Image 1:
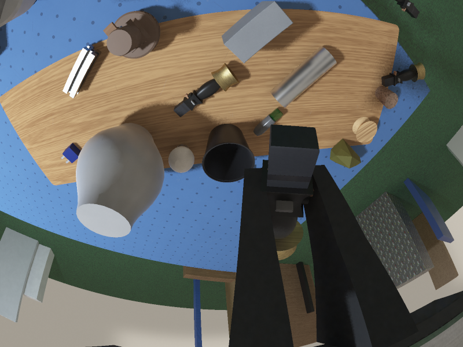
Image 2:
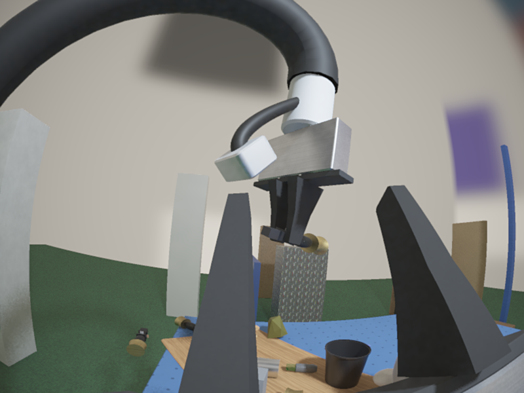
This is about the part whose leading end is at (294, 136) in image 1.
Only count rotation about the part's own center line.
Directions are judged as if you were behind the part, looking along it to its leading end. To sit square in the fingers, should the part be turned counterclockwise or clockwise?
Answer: Clockwise
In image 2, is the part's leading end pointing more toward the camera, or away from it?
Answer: Toward
